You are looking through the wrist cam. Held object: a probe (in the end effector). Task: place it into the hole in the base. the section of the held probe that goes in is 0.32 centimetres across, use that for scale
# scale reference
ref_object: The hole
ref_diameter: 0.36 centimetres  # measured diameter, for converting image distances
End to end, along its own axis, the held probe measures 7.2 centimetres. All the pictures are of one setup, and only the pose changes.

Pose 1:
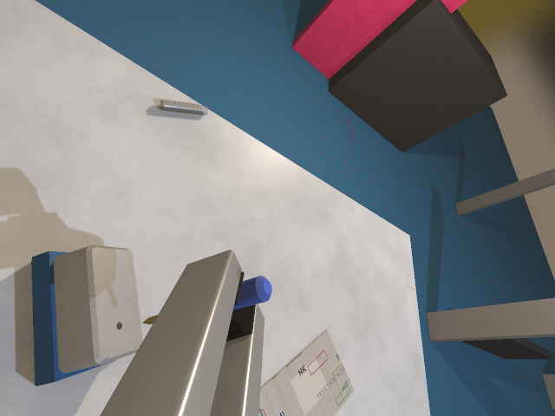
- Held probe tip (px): (143, 322)
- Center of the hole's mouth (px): (119, 325)

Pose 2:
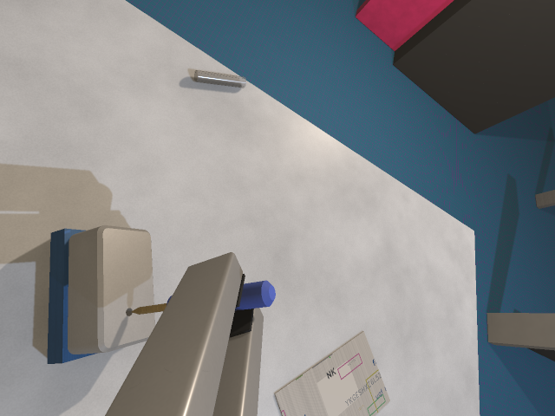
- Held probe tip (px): (131, 311)
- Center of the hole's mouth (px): (129, 312)

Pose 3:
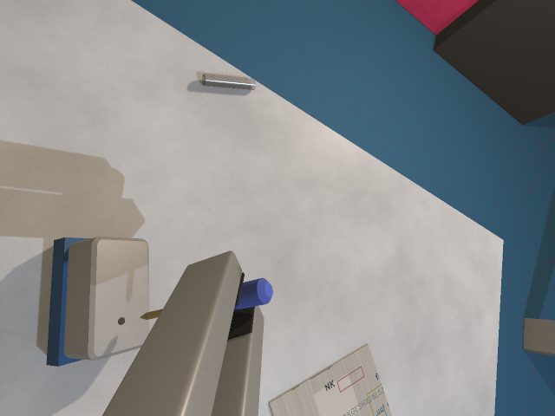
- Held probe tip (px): (140, 317)
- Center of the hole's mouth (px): (121, 321)

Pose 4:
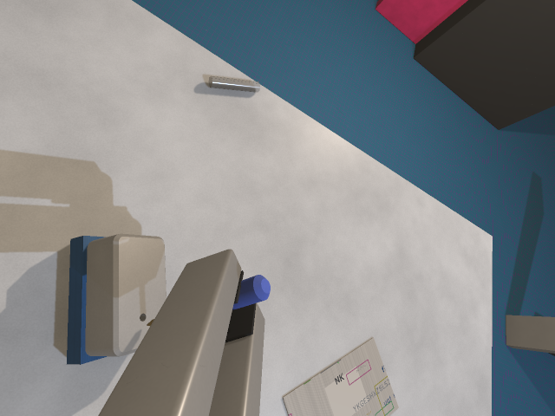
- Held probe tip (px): (147, 325)
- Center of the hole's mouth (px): (142, 317)

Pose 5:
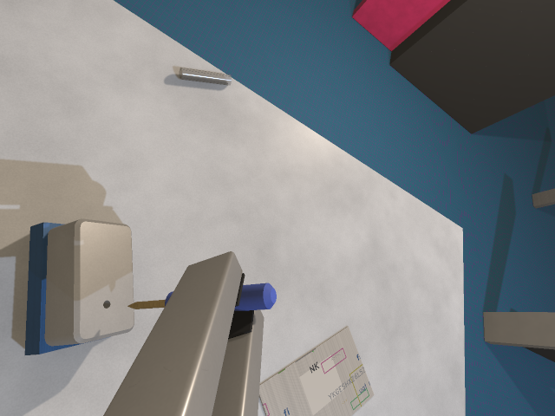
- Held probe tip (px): (128, 306)
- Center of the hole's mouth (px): (106, 304)

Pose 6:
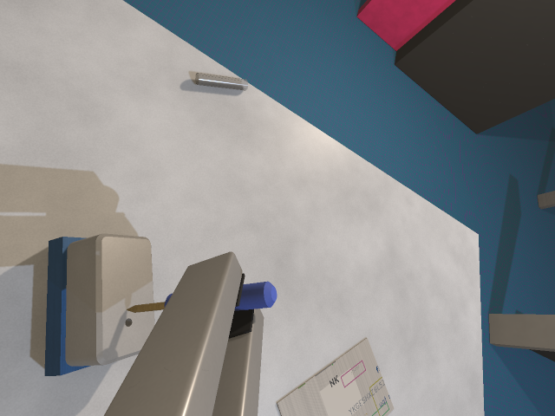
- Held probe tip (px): (126, 309)
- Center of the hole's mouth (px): (128, 322)

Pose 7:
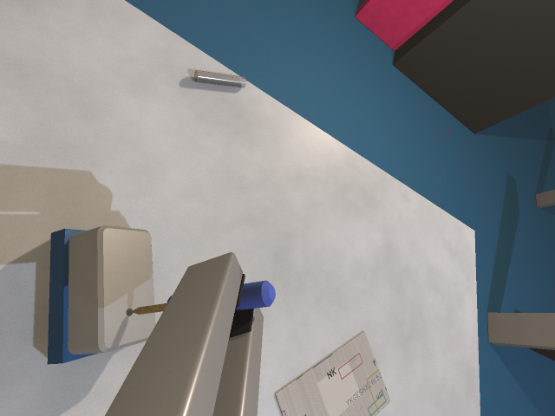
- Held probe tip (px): (131, 311)
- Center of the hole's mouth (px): (129, 312)
